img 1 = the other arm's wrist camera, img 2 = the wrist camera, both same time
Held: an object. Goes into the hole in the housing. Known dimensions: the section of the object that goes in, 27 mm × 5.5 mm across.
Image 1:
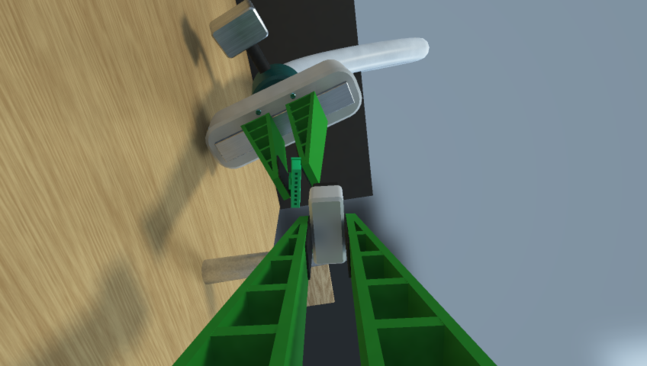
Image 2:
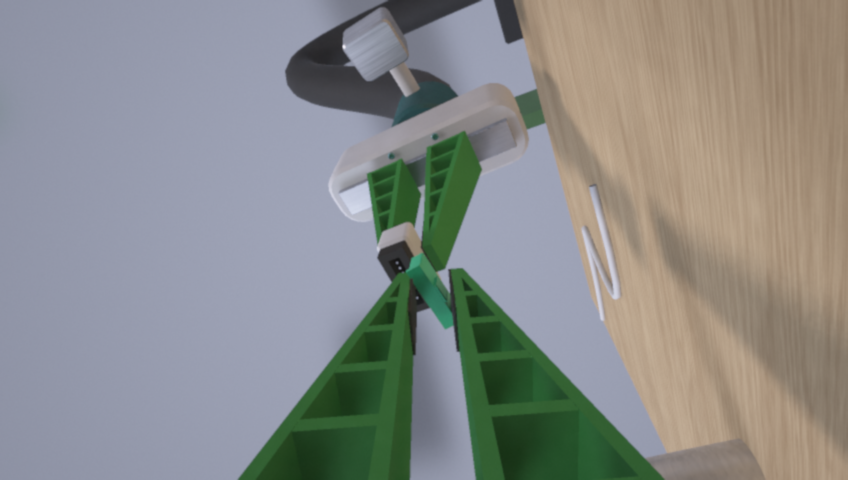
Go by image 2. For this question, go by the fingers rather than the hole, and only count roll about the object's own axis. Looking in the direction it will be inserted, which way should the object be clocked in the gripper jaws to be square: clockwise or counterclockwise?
Clockwise
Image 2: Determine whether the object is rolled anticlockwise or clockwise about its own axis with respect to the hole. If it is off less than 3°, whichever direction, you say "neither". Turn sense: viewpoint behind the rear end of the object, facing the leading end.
Anticlockwise
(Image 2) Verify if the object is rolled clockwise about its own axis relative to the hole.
No
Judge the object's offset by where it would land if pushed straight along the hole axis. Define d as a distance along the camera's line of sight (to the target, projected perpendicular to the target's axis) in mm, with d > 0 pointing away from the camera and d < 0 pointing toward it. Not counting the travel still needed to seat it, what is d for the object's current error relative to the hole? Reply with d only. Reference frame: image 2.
-15.8
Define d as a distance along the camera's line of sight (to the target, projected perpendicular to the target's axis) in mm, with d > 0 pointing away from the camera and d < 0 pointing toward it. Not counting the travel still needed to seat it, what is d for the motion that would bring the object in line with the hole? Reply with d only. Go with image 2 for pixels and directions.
15.8
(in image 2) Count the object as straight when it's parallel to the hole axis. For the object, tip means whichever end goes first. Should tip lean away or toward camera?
toward
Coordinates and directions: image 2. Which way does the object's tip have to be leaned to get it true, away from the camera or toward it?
Toward
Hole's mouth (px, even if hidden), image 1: [327, 211]
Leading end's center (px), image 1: [295, 189]
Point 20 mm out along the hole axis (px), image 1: [327, 196]
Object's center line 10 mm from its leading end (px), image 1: [295, 181]
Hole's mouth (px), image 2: [406, 282]
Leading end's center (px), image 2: [434, 281]
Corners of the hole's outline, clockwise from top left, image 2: [387, 261], [399, 257], [425, 302], [414, 306]
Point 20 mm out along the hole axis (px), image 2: [401, 308]
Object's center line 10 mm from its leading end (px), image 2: [433, 292]
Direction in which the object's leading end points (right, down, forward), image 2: [0.06, -0.35, 0.93]
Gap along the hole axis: 18.5 mm
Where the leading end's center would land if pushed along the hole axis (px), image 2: [437, 258]
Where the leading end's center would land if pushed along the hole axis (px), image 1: [293, 202]
